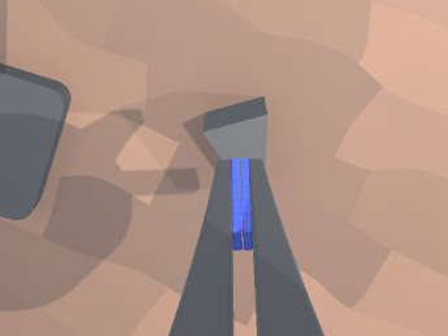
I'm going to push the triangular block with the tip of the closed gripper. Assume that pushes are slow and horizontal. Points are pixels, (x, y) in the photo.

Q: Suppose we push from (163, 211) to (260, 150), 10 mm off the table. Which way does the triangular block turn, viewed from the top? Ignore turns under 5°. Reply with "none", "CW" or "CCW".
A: CCW
